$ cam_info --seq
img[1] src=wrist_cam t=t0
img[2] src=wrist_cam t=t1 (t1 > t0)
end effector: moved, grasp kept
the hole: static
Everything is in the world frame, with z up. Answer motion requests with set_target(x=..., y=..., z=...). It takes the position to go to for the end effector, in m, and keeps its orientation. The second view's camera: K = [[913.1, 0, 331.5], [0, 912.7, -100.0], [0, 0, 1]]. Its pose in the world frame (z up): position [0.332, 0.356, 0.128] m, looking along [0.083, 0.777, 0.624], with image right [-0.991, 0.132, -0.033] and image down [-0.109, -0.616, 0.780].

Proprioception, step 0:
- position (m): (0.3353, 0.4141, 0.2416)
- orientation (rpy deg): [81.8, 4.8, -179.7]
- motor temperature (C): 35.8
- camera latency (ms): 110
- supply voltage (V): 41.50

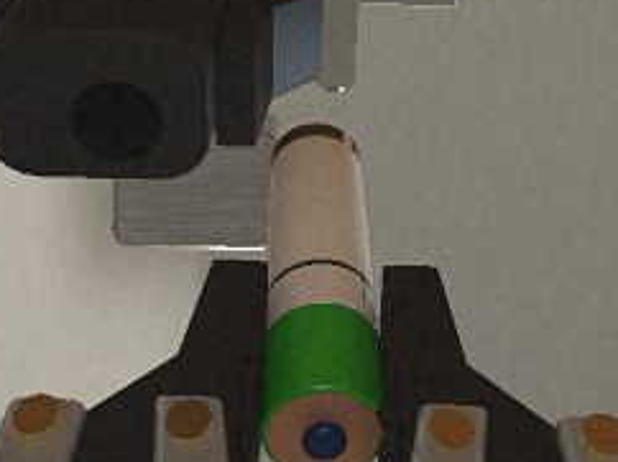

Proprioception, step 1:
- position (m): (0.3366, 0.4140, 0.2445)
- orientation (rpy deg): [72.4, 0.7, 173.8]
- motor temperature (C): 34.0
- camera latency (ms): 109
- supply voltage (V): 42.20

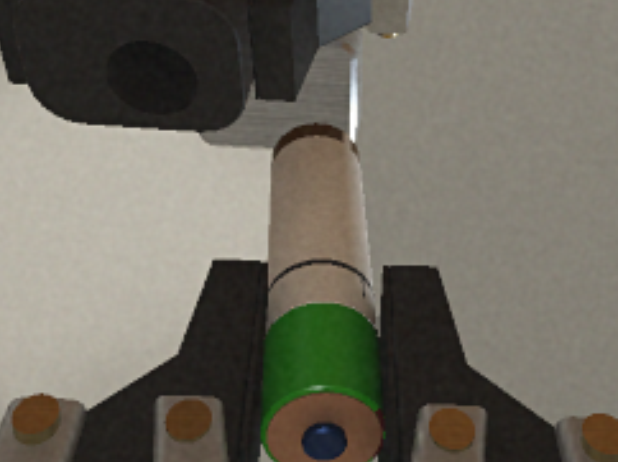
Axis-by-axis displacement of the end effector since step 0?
(0.0013, -0.0001, 0.0029)
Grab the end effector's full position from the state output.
(0.3366, 0.4140, 0.2445)
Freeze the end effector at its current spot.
set_target(x=0.3366, y=0.4140, z=0.2445)
